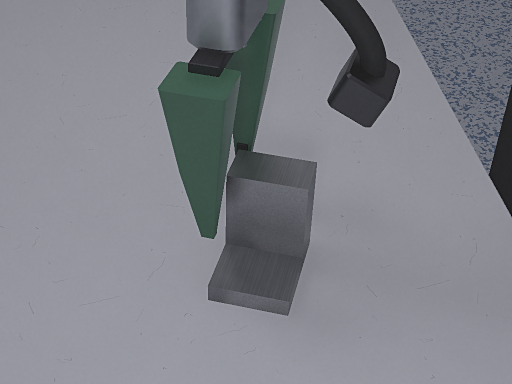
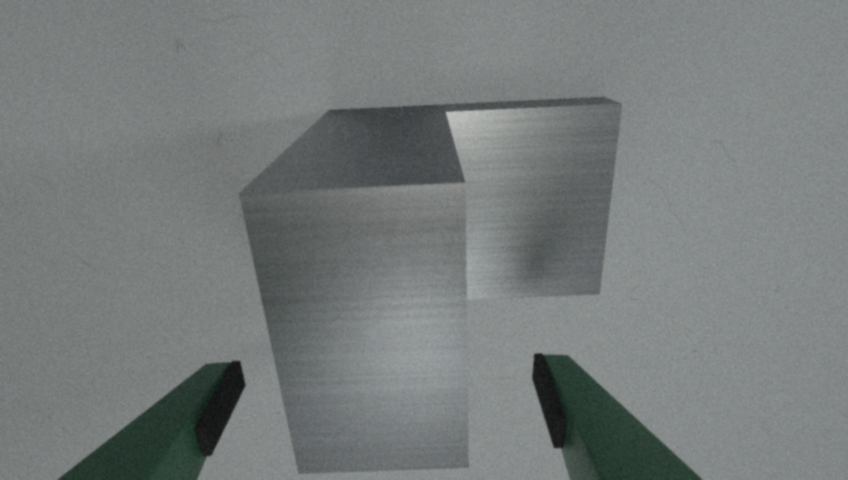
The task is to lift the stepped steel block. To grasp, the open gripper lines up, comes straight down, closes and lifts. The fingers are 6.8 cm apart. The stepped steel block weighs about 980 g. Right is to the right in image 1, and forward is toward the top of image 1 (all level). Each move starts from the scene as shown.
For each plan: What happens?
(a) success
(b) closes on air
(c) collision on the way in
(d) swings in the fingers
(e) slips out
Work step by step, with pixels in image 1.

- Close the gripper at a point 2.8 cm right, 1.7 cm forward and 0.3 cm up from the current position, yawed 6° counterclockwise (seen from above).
Open fingertips: [261, 213] and [276, 153]
Their height above the table: 3.8 cm
Way in: a finger hits the stepped steel block at [257, 176].
Answer: c

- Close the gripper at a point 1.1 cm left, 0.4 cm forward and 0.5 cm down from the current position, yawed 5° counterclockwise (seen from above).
Open fingertips: [198, 235] and [221, 172]
Their height above the table: 3.0 cm
Way in: clear.
Between the pads: nothing. They close 1.0 cm to the side of it.
Answer: b
